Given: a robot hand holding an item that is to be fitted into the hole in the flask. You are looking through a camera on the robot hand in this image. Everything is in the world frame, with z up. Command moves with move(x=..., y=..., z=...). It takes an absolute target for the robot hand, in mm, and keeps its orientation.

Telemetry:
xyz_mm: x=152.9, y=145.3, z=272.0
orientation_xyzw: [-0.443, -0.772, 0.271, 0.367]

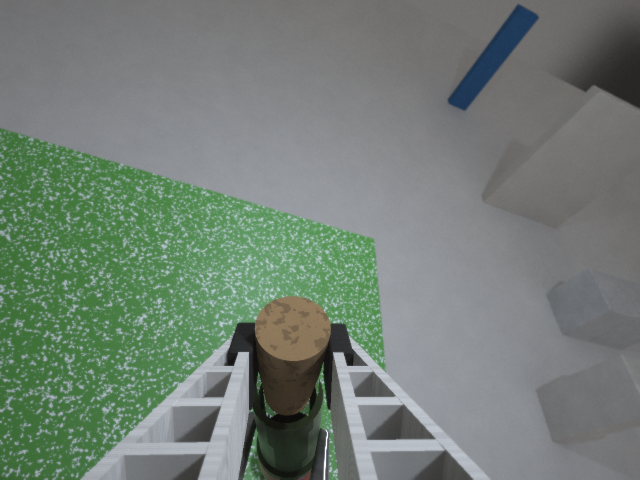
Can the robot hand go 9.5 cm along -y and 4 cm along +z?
move(x=152.9, y=50.3, z=312.0)
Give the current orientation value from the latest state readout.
[-0.443, -0.772, 0.271, 0.367]
